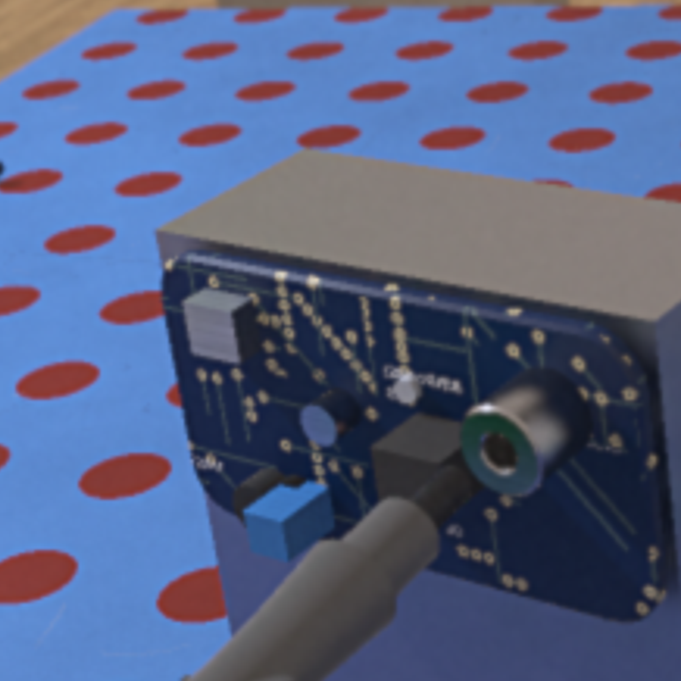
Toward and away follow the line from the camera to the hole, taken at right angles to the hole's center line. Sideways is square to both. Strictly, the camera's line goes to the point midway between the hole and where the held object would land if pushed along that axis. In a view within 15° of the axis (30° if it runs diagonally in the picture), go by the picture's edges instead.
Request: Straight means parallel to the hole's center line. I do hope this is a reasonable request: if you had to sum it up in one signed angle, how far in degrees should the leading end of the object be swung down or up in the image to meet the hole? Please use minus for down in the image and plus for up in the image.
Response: -5°

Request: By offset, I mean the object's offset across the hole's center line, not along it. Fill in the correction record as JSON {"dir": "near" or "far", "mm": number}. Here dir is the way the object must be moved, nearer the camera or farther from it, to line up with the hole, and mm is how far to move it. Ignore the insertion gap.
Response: {"dir": "far", "mm": 2}
